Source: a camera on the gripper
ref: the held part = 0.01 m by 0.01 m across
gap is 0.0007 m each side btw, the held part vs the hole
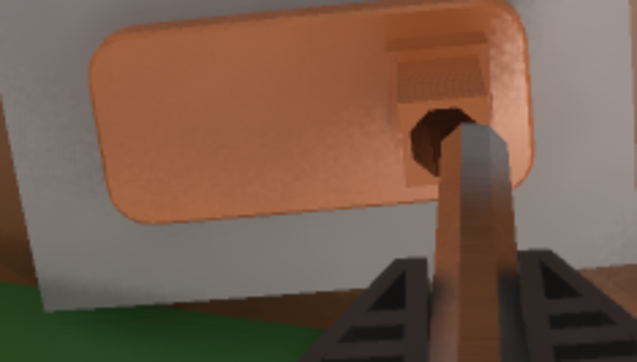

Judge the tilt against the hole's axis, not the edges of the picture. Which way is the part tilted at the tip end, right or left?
Right
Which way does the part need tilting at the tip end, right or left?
Left
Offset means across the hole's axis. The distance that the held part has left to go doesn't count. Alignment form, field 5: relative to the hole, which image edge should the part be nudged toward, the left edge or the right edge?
Left edge
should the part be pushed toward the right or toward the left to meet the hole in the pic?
toward the left
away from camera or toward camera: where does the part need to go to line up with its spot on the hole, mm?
away from camera, 1.5 mm
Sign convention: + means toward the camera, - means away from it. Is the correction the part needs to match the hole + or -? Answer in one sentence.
The correction is -.
